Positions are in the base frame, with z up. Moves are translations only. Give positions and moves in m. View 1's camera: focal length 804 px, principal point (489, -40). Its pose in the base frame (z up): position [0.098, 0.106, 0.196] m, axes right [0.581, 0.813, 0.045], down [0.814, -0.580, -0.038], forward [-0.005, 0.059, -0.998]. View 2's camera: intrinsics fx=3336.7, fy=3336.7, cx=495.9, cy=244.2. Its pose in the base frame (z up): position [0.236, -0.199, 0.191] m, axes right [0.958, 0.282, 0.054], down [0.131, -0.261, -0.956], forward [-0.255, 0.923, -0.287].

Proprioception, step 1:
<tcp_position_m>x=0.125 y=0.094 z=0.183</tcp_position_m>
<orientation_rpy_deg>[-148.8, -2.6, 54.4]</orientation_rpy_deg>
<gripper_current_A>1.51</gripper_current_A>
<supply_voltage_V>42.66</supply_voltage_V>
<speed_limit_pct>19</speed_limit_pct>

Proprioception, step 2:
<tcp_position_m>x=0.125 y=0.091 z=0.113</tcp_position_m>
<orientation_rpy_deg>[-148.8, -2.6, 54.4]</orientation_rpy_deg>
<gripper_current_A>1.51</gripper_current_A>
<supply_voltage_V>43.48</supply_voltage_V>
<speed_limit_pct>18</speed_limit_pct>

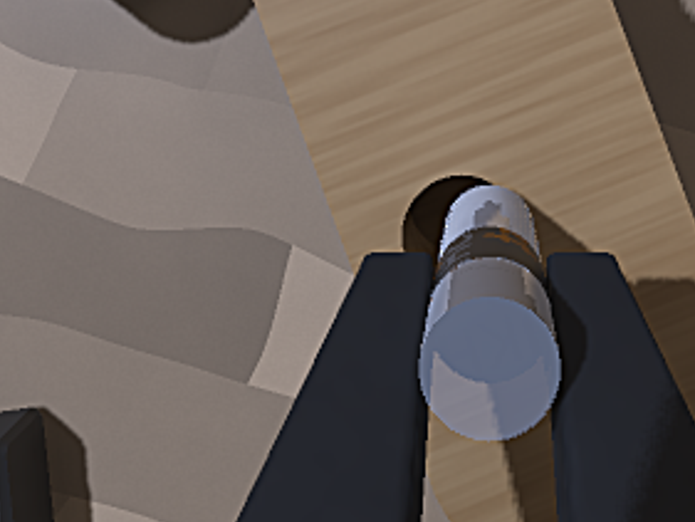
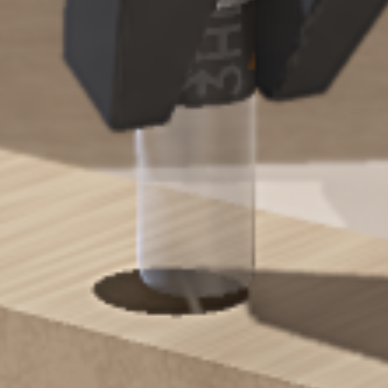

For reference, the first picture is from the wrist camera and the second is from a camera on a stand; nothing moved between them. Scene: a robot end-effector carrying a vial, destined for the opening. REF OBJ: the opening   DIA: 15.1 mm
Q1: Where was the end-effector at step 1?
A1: x=0.125 y=0.094 z=0.183
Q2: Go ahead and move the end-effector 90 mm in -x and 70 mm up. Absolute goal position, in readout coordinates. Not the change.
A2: x=0.035 y=0.091 z=0.183
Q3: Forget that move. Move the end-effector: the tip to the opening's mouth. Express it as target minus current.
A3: x=-0.001 y=-0.004 z=0.000
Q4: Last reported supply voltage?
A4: 43.48 V
